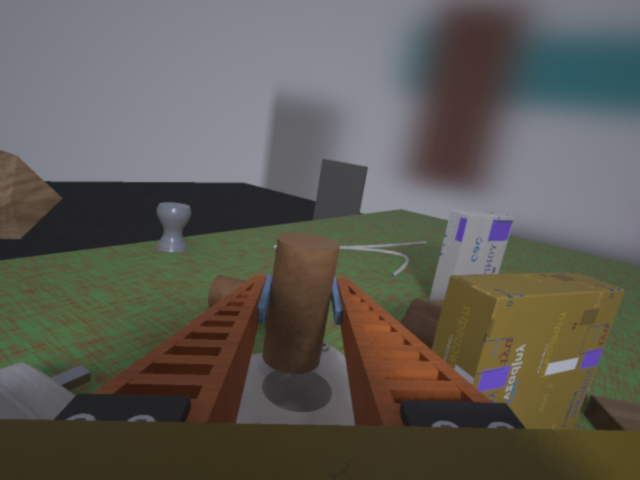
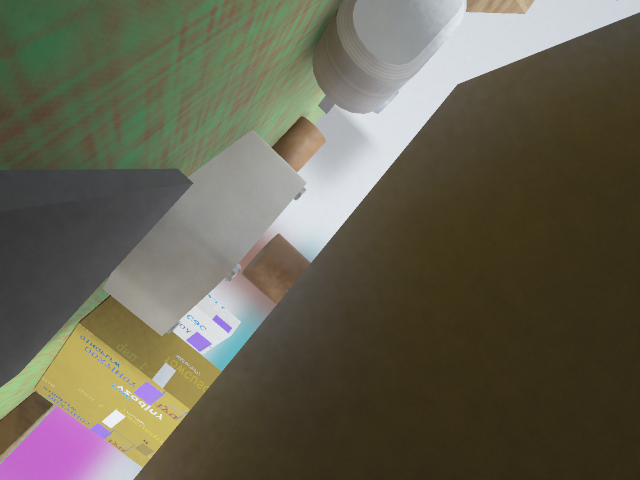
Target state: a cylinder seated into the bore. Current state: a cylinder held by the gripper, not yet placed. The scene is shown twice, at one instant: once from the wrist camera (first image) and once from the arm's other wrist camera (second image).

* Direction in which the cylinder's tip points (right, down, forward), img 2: [-0.72, -0.68, -0.17]

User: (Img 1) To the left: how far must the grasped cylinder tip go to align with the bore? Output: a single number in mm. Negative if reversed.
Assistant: -4
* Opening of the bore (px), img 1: [297, 388]

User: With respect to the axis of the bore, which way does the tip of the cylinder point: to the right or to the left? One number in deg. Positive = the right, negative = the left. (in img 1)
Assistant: 0

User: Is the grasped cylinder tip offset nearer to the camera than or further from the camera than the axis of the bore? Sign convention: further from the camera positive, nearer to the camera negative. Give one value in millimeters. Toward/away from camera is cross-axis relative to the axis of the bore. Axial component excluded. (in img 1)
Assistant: 9

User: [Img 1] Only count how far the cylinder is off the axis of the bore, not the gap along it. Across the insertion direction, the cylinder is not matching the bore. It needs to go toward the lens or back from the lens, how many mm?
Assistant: Toward the lens, 9 mm.
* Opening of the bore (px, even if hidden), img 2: [237, 255]
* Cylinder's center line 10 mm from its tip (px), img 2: [279, 270]
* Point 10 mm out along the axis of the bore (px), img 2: [257, 273]
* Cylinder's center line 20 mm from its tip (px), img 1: [298, 307]
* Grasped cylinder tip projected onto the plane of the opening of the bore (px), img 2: [248, 242]
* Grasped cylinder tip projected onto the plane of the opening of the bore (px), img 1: [288, 371]
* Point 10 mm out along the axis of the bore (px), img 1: [301, 363]
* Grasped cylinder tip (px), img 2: [260, 253]

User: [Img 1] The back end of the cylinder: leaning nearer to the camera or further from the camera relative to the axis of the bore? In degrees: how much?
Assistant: 0°
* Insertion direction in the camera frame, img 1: [-0.15, 0.96, 0.25]
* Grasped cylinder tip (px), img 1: [291, 357]
